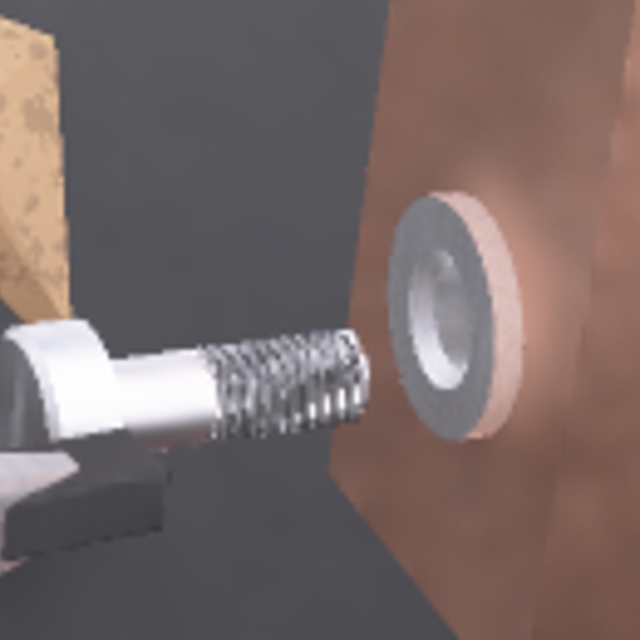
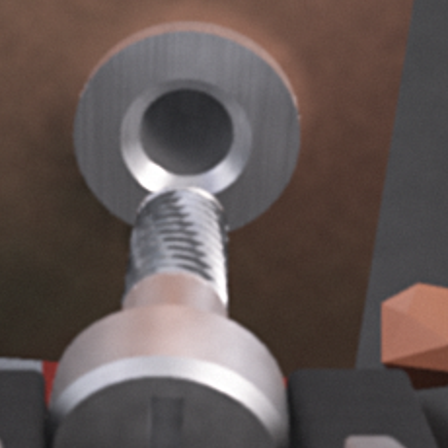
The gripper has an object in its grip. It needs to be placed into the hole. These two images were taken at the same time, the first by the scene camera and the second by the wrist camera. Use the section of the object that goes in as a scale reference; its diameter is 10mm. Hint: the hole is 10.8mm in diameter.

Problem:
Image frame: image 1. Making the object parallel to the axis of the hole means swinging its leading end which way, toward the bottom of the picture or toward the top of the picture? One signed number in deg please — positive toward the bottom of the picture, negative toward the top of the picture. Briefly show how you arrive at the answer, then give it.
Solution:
Leading end at (350, 374)
30 mm back along its center line: (80, 413)
If it were straight, that would be at (78, 408)
The difference has a component of 4.8 px toward the bottom of the picture
At about 9.93 px/mm, that's 4.8 / 9.93 = 0.5 mm
Its tail end leans asin(0.5 / 30) = 1° that way, so its leading end points toward the top of the picture
Answer: 1
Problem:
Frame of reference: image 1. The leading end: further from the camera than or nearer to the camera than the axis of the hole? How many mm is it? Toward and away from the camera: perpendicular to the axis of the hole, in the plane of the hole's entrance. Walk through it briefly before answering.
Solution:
Image 1: leading end at (350, 374), hole at (439, 318)
Image 2: leading end at (180, 223), hole at (185, 140)
Let g be the gap along the axis, d the offset away from image 1's camera, and s the offset downward in image 1
s ≈ 4.6 mm
In image 1 it looks 9.7 mm out along the axis: 0.91 g + 0.42 d = 9.7
In image 2 it looks 0.4 mm across the axis (right is positive): -0.82 d + 0.58 s = 0.4
Solving: g = 9.4 mm, d = 2.8 mm
Answer: 2.8 mm further
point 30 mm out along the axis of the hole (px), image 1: (170, 351)
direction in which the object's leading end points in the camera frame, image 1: [0.94, -0.14, 0.32]
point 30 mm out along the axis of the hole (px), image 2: (169, 284)
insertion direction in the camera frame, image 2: [0.11, -0.51, 0.85]
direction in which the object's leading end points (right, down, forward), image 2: [0.10, -0.52, 0.85]
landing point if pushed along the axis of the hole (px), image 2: (184, 183)
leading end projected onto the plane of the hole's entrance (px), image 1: (433, 364)
